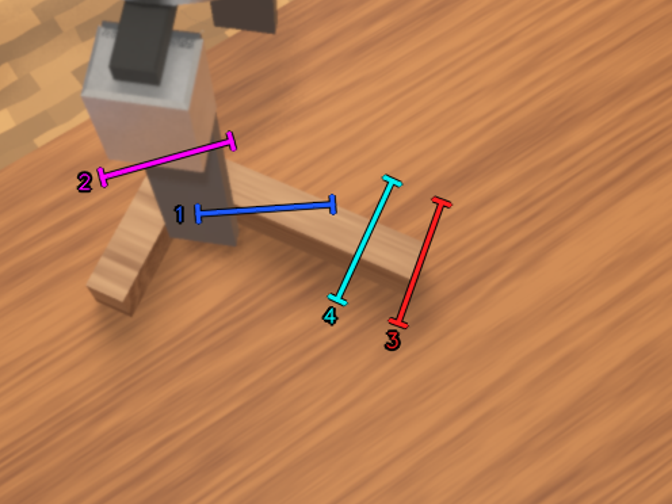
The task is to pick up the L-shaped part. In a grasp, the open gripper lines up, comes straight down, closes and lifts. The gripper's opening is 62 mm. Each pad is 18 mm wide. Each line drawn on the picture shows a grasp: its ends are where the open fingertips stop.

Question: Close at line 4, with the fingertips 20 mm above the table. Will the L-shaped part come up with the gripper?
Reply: Yes
